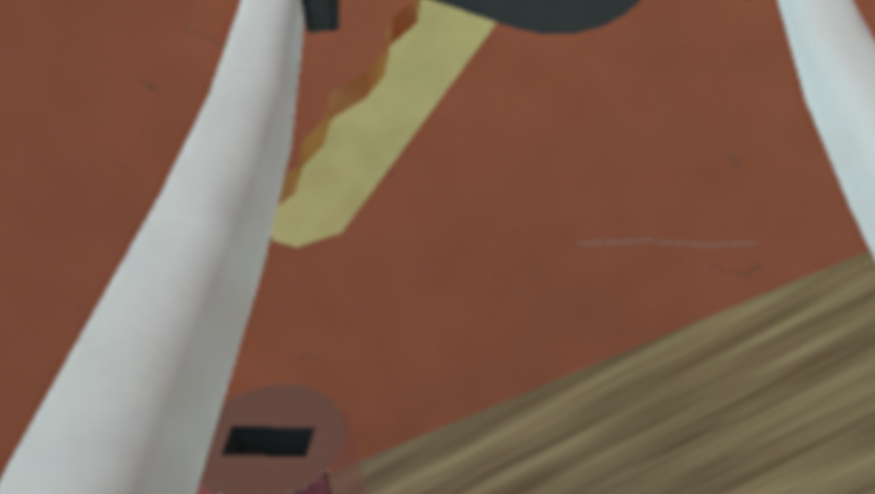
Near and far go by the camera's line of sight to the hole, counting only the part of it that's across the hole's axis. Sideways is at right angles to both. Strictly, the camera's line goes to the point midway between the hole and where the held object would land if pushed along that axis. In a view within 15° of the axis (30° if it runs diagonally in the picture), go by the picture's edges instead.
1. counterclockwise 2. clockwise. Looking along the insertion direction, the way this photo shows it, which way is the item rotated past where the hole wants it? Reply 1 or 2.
1

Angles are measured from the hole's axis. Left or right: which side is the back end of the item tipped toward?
Right

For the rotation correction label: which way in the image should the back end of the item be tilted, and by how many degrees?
Left, 31.4°

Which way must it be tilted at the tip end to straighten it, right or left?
right

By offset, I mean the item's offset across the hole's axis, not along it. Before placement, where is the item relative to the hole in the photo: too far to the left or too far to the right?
It's too far to the right.

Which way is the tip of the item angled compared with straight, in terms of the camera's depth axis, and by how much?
Away from the camera, 15.5°

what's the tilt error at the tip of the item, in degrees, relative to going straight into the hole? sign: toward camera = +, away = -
-15.5°
